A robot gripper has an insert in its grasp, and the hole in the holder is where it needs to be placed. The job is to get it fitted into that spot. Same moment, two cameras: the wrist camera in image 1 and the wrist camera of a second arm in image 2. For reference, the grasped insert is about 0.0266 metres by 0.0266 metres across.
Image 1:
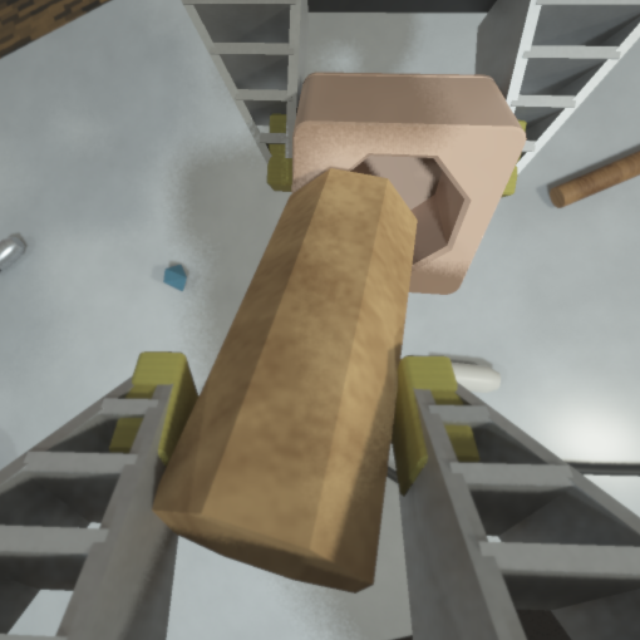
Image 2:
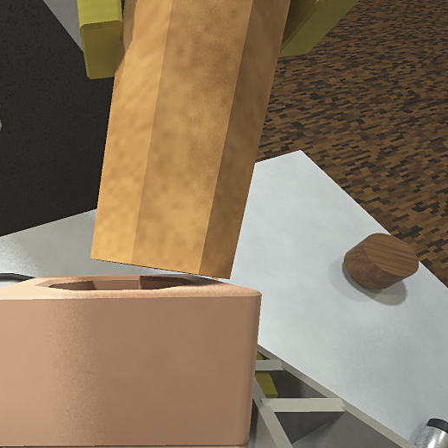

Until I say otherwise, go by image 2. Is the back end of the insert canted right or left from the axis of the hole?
right
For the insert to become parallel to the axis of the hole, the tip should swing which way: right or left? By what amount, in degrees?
right, 9°
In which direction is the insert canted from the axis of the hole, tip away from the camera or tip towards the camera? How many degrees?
towards, 2°
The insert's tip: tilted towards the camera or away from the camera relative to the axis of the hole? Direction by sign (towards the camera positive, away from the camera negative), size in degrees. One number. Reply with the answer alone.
2
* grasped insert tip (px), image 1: (347, 228)
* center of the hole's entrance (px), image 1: (387, 223)
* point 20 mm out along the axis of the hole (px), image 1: (393, 287)
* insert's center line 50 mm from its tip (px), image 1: (287, 441)
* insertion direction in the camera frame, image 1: [0.12, -0.76, 0.64]
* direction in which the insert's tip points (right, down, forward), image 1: [0.28, -0.76, 0.59]
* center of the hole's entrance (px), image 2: (115, 281)
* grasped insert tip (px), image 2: (156, 268)
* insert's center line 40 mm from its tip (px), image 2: (194, 53)
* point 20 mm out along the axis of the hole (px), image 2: (114, 179)
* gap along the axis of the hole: 2.5 mm
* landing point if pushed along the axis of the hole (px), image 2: (156, 280)
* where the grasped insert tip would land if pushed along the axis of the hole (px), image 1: (347, 221)
